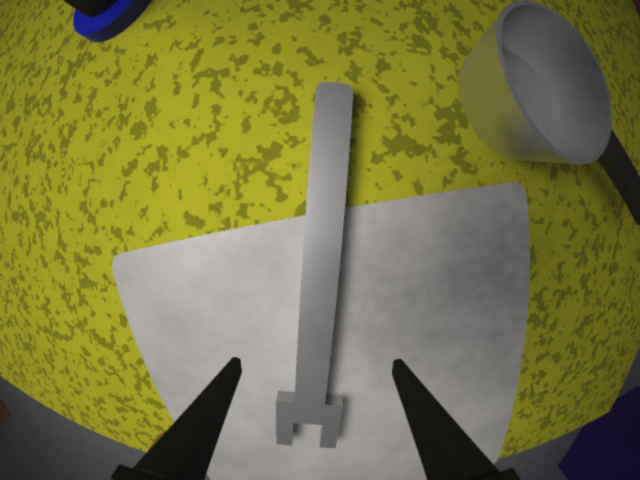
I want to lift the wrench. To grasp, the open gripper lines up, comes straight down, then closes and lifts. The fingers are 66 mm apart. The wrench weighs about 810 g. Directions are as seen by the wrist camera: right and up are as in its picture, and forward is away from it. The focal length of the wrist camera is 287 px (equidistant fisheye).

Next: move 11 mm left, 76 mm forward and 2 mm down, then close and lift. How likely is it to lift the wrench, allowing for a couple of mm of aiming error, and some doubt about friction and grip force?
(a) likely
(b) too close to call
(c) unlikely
a

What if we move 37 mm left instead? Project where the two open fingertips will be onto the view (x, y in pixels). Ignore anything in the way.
(167, 357) and (307, 370)

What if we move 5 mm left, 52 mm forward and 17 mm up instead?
(254, 303) and (365, 304)
